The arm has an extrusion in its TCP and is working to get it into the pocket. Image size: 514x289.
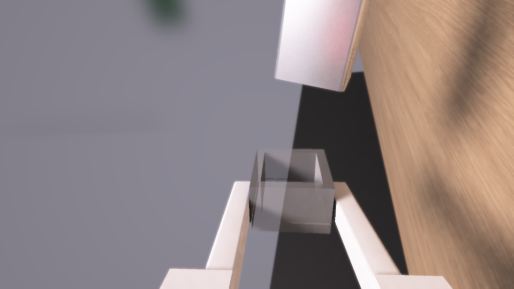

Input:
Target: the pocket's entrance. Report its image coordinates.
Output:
(290, 165)
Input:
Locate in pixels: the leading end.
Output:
(314, 76)
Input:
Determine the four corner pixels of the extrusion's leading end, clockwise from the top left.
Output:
(272, 78), (292, 65), (351, 76), (343, 92)
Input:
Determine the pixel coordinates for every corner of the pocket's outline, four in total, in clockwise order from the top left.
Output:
(264, 152), (316, 153), (322, 182), (260, 181)
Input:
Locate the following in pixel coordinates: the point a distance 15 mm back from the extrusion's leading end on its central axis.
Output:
(321, 42)
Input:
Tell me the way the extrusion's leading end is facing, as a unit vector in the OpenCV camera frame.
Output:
[-0.09, 0.87, 0.49]
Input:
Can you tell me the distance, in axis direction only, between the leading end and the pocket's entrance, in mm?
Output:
47.5
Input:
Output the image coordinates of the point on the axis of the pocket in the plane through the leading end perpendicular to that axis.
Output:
(292, 77)
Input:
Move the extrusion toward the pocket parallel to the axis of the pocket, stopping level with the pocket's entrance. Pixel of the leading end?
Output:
(309, 165)
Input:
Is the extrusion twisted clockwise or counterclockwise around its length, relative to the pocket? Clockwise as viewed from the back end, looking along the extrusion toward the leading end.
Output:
clockwise
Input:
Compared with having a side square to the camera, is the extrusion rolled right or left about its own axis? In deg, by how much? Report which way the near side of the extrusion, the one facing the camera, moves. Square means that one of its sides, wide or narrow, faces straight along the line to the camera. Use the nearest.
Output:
9.3° left
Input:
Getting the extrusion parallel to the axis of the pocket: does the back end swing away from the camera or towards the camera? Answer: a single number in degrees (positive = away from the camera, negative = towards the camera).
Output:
2.3
